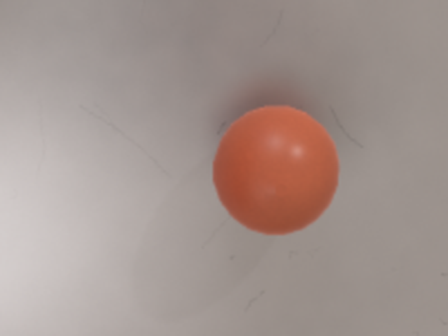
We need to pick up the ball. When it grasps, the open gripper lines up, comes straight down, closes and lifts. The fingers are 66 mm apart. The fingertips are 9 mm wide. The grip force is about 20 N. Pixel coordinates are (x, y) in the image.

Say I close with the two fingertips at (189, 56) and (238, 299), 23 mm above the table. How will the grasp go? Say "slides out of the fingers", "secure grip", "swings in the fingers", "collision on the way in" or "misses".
slides out of the fingers
